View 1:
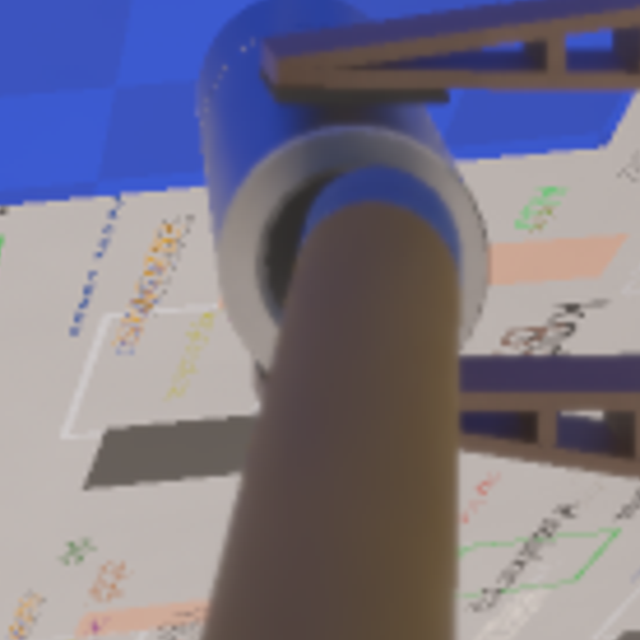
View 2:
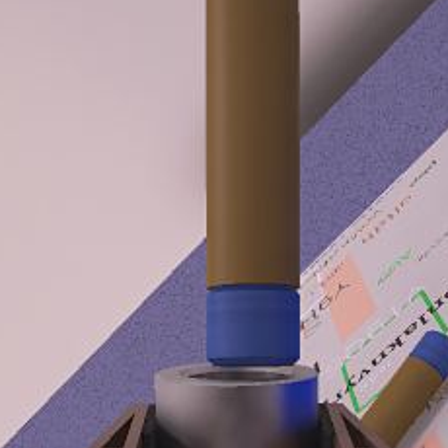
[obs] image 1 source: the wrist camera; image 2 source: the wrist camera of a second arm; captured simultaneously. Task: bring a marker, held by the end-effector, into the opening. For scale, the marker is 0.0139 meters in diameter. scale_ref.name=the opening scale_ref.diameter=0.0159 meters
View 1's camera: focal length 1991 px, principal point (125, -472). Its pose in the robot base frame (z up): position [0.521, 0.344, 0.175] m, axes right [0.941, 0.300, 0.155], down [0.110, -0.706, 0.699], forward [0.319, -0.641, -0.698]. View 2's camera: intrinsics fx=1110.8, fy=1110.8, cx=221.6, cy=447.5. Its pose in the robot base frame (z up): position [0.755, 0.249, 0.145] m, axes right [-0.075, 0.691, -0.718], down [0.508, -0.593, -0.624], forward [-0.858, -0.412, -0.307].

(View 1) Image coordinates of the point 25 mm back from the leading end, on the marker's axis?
(368, 345)
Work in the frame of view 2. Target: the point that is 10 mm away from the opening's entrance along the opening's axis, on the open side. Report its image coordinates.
(235, 305)
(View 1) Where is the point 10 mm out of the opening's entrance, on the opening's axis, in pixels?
(367, 306)
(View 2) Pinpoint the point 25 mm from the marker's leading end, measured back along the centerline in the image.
(252, 196)
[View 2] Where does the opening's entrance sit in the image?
(236, 371)
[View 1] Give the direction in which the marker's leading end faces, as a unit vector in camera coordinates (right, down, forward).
[0.17, 0.03, 0.99]
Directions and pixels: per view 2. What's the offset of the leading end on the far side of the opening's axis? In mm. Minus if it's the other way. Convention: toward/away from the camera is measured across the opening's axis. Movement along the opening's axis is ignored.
-2.3
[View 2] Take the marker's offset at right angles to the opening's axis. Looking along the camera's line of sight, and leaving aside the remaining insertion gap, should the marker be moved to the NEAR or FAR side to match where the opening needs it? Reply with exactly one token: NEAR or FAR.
FAR
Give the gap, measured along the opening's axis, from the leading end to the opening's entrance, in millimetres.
1.1
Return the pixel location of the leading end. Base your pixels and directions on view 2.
(253, 365)
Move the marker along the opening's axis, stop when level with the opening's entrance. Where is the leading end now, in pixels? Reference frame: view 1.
(380, 237)
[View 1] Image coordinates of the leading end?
(382, 242)
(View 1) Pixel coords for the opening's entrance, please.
(354, 265)
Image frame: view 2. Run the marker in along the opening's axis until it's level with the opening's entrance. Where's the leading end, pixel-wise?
(253, 373)
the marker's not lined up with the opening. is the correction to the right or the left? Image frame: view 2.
to the left
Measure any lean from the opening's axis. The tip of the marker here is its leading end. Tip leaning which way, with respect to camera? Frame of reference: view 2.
Toward the camera.
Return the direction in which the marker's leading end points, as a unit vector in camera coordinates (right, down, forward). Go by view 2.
[0.00, 1.00, 0.04]
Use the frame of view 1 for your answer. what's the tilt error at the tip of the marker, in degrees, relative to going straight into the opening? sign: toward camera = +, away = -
-4°
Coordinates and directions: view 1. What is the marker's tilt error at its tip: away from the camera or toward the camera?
The tip is off by 4° away from the camera.
